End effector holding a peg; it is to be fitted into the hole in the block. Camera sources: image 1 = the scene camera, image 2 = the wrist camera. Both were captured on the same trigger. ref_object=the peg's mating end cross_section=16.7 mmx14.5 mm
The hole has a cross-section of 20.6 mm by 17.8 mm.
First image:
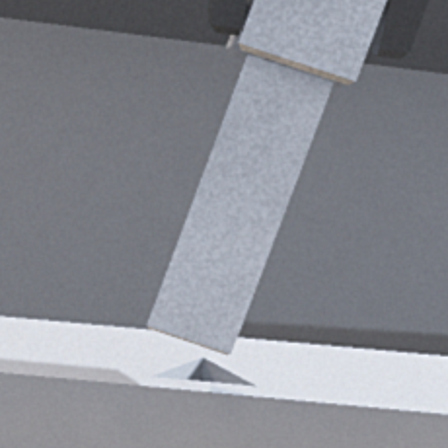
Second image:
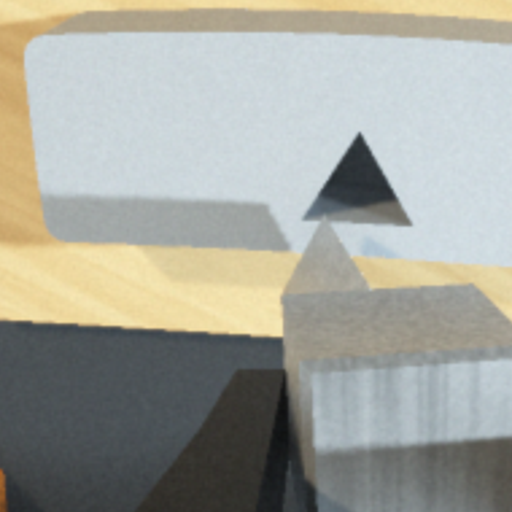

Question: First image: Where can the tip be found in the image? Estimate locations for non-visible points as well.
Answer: [185, 340]

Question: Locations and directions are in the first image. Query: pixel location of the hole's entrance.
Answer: [203, 373]

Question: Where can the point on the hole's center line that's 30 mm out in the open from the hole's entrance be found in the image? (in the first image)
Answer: [222, 224]

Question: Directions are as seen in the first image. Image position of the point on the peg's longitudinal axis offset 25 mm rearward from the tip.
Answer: [232, 216]

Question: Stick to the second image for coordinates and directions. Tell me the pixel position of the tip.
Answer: [325, 267]

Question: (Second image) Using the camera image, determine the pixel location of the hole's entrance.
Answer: [358, 193]

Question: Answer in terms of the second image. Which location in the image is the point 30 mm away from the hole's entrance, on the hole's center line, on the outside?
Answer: [338, 269]

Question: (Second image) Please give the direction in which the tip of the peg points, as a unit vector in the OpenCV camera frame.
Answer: [-0.17, -0.36, 0.92]

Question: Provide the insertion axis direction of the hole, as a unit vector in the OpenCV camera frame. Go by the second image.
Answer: [0.08, -0.56, 0.82]

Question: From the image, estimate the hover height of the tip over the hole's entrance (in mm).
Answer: 9.2

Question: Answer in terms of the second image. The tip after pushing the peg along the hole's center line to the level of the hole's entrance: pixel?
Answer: [331, 245]

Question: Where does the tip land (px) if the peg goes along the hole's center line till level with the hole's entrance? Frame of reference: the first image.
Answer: [180, 386]

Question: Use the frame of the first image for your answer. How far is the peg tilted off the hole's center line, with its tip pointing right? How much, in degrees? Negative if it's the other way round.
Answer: -13

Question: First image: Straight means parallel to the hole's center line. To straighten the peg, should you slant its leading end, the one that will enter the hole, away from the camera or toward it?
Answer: away

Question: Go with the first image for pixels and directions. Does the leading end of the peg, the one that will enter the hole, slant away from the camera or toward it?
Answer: toward

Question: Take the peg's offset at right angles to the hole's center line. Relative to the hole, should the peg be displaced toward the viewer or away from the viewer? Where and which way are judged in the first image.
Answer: Away from the viewer

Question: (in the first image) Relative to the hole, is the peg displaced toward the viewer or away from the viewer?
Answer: Toward the viewer
